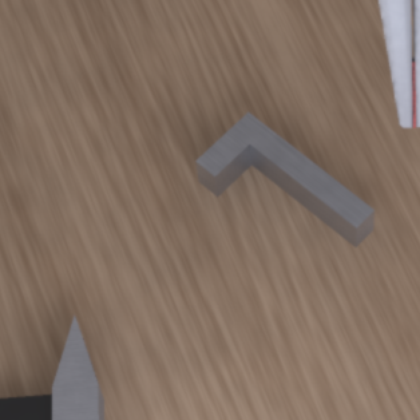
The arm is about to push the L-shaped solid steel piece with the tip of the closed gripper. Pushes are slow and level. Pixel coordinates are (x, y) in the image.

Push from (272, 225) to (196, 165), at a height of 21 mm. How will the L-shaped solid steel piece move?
It slides, and turns clockwise by about 20° (seen from above).
